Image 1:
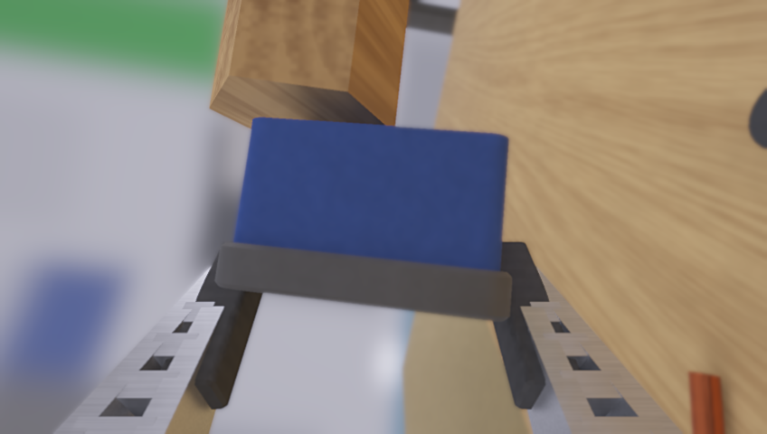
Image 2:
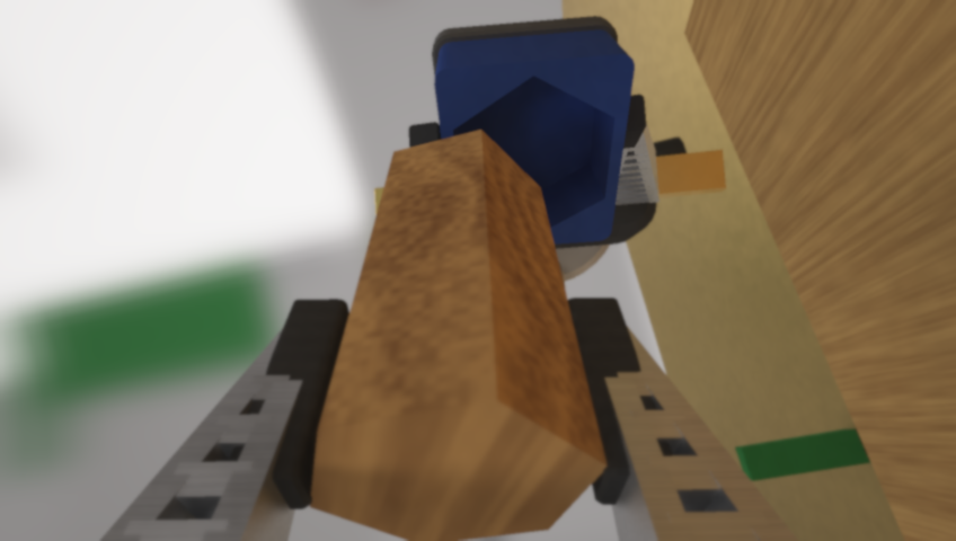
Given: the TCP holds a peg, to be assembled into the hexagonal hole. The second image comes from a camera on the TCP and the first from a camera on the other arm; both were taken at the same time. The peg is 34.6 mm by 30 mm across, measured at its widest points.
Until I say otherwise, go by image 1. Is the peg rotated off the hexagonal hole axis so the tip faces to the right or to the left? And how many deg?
0.0°
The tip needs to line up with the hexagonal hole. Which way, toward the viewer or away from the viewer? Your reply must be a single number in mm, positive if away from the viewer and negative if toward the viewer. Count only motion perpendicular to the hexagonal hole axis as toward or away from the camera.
+0.8
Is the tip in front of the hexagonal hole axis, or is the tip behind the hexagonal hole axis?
in front
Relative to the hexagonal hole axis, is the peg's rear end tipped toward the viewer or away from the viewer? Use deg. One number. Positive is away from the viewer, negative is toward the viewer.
0.0
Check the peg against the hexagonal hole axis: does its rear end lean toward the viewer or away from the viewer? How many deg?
0.0°
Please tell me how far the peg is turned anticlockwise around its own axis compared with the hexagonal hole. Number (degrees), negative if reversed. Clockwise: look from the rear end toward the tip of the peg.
-19.8
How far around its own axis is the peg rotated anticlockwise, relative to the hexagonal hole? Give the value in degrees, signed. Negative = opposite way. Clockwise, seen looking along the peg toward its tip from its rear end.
-19.8
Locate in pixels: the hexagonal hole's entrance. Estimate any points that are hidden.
[387, 165]
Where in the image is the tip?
[303, 121]
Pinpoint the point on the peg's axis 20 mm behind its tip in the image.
[317, 22]
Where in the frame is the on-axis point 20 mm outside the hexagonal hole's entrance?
[398, 68]
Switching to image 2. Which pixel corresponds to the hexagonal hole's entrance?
[533, 166]
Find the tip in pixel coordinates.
[458, 206]
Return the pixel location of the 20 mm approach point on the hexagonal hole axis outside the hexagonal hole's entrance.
[545, 219]
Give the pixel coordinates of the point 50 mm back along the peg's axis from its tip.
[453, 420]
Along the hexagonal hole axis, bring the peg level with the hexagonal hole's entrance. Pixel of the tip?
[459, 191]
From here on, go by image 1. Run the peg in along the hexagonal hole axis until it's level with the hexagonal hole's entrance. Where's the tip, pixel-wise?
[298, 152]
